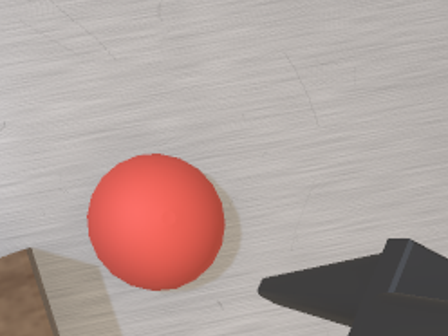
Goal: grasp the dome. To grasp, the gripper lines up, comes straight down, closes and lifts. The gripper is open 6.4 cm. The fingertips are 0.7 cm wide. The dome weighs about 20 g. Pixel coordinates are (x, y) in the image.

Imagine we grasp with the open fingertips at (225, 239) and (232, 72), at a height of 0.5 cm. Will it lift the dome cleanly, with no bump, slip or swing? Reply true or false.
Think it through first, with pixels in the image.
Way in: a finger hits the dome at (221, 241).
Answer: false
